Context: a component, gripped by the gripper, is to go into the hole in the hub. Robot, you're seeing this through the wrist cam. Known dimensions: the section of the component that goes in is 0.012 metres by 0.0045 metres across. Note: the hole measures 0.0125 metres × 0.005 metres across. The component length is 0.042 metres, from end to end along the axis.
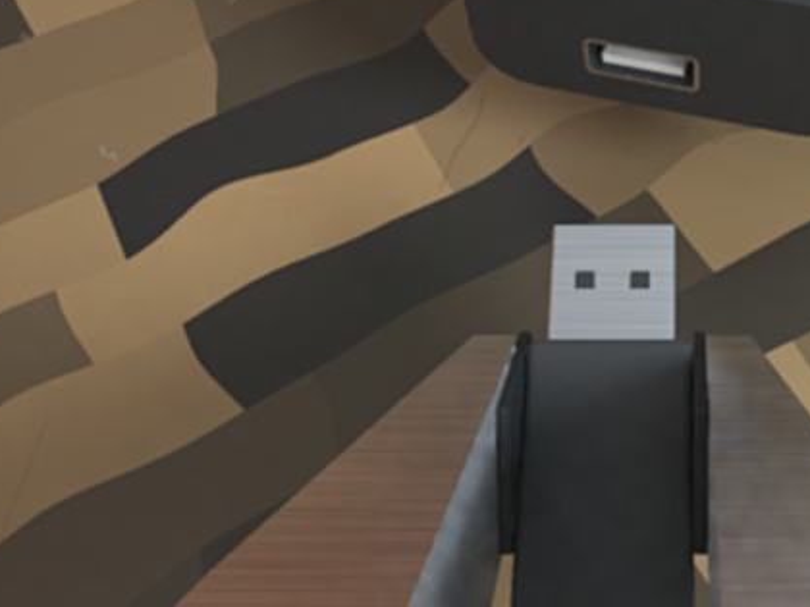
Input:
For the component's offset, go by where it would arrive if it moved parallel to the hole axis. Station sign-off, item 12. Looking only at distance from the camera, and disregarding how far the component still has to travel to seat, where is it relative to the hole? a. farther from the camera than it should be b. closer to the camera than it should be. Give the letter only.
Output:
b
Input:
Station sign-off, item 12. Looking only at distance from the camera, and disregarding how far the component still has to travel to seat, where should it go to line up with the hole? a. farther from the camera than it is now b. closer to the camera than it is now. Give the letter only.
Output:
a
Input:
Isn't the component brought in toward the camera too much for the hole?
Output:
Yes
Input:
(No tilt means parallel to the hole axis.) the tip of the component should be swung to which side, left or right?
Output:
right
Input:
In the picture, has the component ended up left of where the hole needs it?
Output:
No
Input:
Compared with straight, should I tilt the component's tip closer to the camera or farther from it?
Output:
Farther from the camera.
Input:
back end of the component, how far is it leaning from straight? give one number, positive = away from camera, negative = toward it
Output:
+9°
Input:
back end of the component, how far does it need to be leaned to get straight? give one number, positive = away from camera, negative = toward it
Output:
-9°
